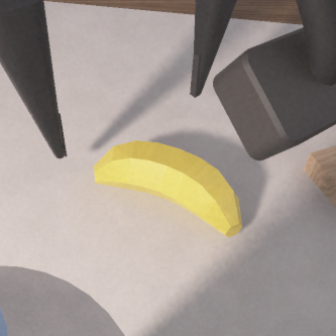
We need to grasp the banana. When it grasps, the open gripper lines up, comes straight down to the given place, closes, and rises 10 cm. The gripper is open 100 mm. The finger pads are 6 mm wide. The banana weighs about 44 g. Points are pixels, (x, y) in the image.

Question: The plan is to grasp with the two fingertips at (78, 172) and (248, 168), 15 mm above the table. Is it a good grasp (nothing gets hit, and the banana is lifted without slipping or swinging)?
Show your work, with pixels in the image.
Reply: Way in: clear.
The fingers overlap it by 12 mm from their tips.
They meet a corner or a slope.
That's too steep for friction to hold.
Answer: No.
